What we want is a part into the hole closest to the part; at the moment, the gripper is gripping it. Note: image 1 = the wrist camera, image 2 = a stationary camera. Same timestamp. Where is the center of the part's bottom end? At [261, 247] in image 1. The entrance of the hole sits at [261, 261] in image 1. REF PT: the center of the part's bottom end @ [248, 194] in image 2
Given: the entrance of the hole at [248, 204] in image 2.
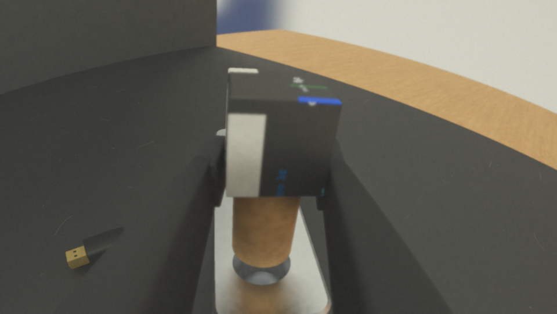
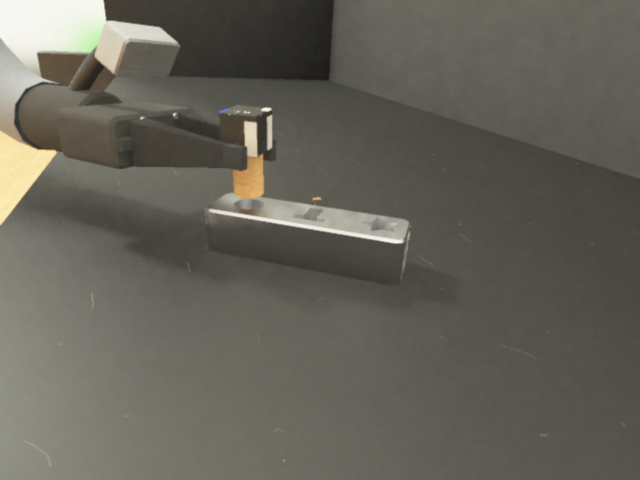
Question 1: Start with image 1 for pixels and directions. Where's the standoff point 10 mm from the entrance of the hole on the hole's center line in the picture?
[262, 244]

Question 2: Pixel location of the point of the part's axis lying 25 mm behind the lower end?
[266, 194]

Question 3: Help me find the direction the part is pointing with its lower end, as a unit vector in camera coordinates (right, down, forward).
[-0.10, 0.87, 0.49]

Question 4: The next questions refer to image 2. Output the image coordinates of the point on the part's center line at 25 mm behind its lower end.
[247, 162]

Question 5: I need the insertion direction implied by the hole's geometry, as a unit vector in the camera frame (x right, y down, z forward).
[-0.05, 0.91, 0.42]

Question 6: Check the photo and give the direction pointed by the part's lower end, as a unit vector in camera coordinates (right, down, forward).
[-0.05, 0.88, 0.46]

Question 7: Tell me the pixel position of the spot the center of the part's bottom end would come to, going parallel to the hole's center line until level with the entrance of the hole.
[249, 203]

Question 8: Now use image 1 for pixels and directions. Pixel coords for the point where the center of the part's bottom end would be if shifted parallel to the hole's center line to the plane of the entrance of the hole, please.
[260, 261]
